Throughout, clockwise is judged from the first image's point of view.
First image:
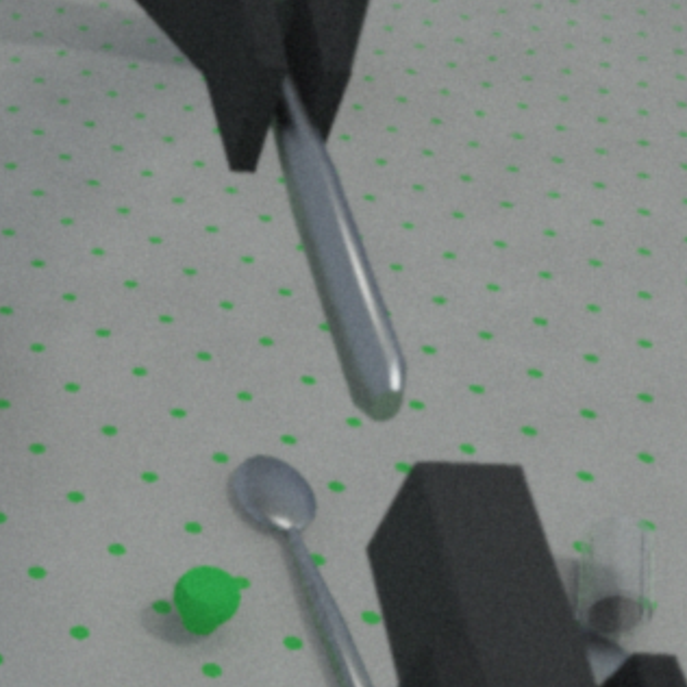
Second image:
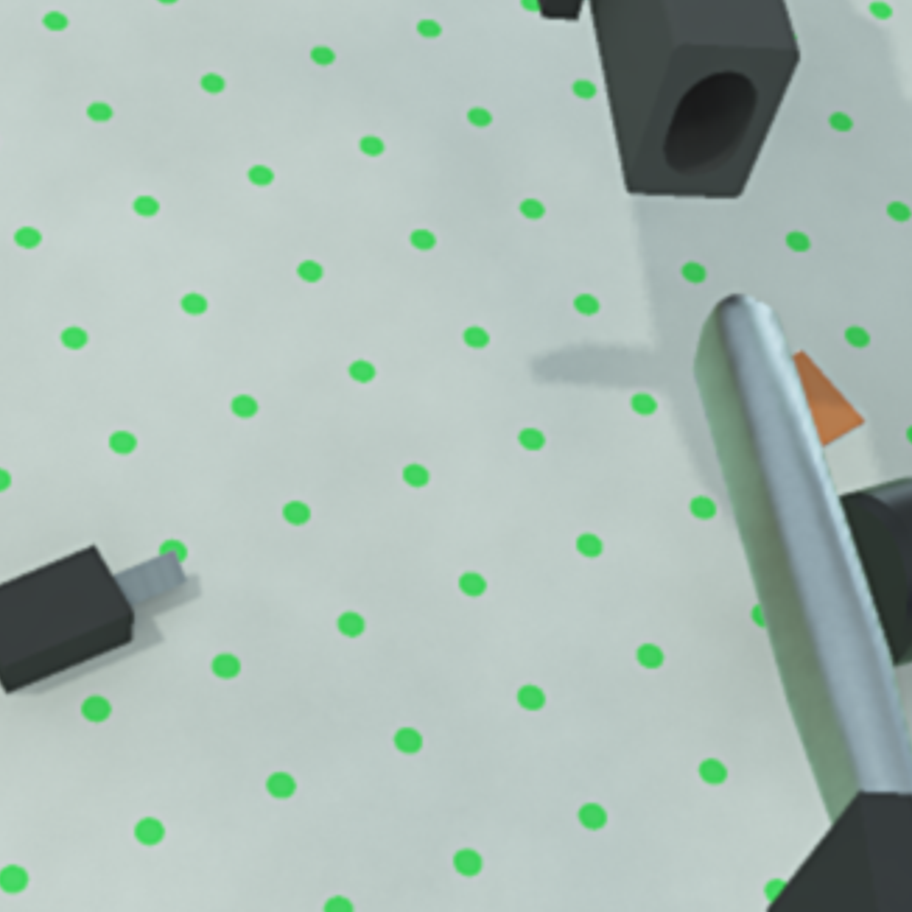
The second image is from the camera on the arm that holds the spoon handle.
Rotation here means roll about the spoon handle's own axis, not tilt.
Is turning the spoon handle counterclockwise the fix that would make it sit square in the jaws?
no
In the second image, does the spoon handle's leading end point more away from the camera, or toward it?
away
